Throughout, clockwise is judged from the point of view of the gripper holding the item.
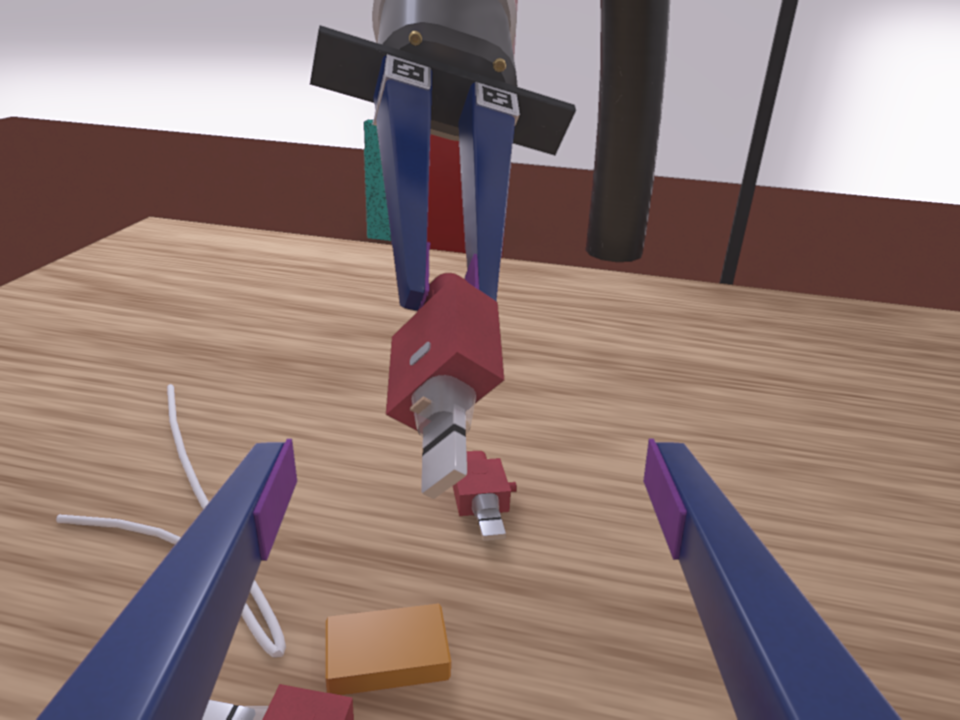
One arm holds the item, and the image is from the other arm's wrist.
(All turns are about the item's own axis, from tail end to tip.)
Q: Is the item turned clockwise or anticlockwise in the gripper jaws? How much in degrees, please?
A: anticlockwise, 23°
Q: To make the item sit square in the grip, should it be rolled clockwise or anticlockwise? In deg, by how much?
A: clockwise, 23°
